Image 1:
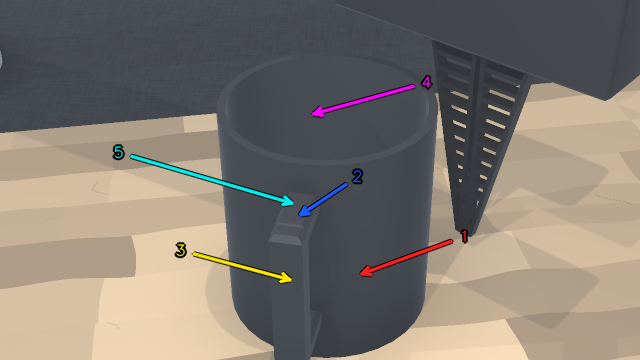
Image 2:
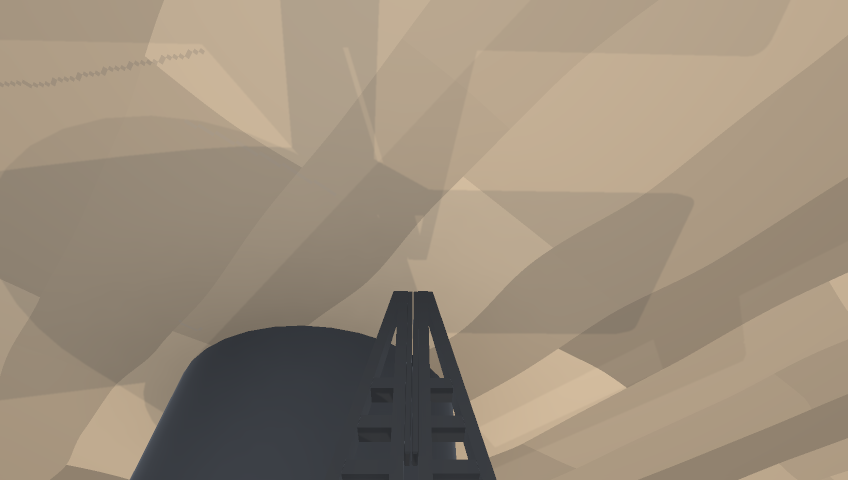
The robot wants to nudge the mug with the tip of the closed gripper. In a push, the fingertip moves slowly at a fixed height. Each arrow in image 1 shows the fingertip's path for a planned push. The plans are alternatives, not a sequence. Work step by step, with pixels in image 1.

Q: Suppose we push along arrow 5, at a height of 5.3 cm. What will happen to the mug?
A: Center of mass: (325, 224)
Path: (131, 156) to (291, 203)
Looking along the push, its line passes 0.8 cm right of the center of mass.
Pushing on the right turns it counterclockwise.
Answer: It slides, and turns counterclockwise by about 15° (seen from above).

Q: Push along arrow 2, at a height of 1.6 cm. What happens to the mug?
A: Center of mass: (325, 224)
Path: (345, 184) to (300, 214)
Looking along the push, its line passes 3.5 cm right of the center of mass.
Pushing on the right turns it counterclockwise.
Answer: It slides, and turns counterclockwise by about 10° (seen from above).
